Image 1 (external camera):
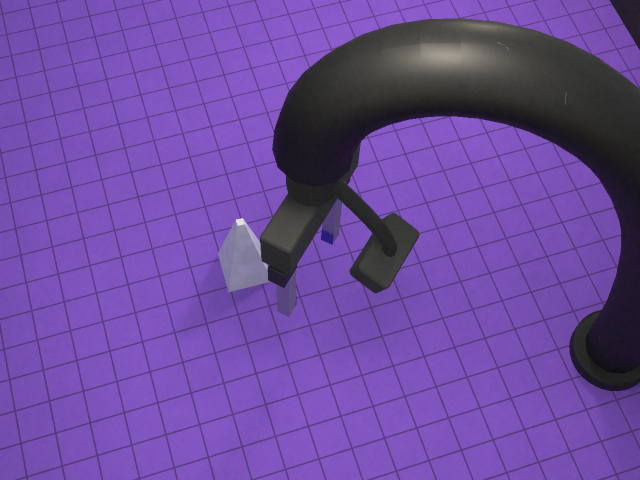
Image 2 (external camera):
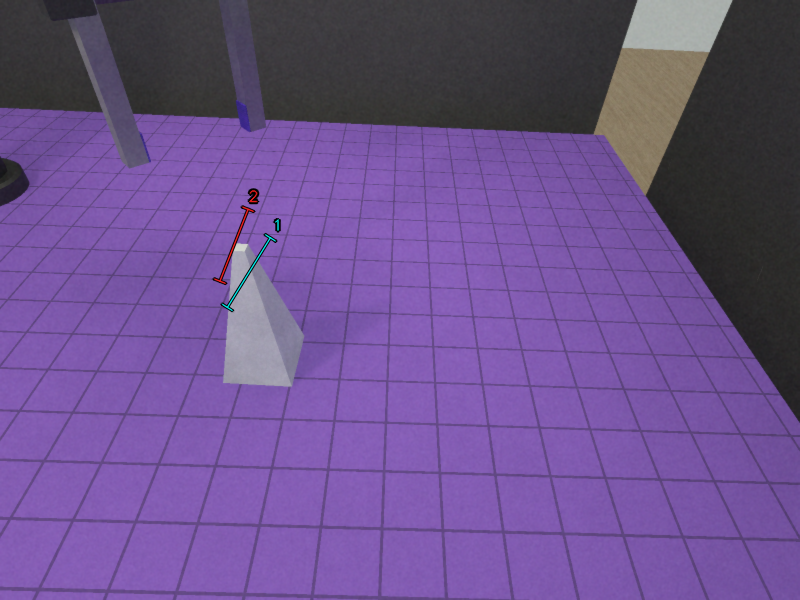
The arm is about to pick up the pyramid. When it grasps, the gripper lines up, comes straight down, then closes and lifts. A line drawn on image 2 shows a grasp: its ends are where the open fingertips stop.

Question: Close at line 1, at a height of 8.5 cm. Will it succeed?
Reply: Yes.
